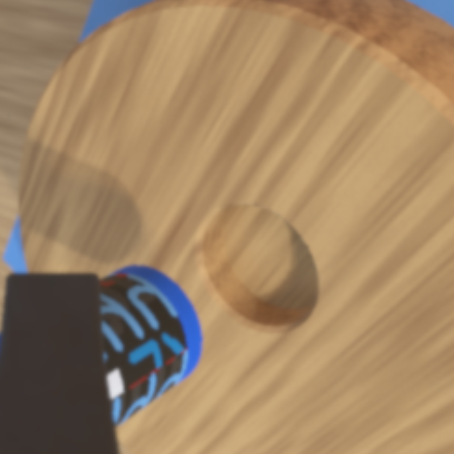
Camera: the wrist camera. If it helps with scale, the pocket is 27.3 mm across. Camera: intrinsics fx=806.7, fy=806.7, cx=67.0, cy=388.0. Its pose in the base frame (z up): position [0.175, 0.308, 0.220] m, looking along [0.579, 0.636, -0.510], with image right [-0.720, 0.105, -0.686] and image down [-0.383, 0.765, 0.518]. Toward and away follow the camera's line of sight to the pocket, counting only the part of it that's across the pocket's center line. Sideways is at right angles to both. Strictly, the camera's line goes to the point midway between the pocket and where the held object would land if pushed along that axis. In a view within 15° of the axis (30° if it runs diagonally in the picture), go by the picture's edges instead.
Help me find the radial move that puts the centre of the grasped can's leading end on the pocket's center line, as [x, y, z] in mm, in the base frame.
[-5.2, -0.2, 0.0]
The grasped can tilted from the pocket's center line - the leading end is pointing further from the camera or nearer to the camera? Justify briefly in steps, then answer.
Leading end at (155, 321)
10 mm back along its center line: (122, 341)
If it were straight, that would be at (121, 347)
The difference has a component of 3.6 px nearer to the camera
At about 3.17 px/mm, that's 3.6 / 3.17 = 1.1 mm
Its back end leans asin(1.1 / 10) = 6° that way, so its leading end points further from the camera
So: Further
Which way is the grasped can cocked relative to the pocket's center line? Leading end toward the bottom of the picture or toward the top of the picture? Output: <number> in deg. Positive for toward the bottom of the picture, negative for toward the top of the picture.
+4
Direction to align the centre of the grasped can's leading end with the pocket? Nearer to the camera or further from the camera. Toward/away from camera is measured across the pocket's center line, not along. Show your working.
Leading end at (155, 321), pocket at (253, 270)
Gap along the axis ≈ 25.2 mm
Pushed straight in, it lands at (232, 263)
Its miss has a component of 13.0 px further from the camera
Scale that way ≈ 3.59 px/mm
Offset = 13.0 / 3.59 = 3.6 mm
So: Nearer
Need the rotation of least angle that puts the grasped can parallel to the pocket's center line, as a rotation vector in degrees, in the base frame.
[-7, 2, 0]
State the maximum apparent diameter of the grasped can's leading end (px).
105 px
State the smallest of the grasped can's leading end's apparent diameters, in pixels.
75 px
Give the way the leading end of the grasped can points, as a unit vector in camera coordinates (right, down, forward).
[0.68, -0.43, 0.60]
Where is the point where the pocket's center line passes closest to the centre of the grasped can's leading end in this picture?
(177, 329)
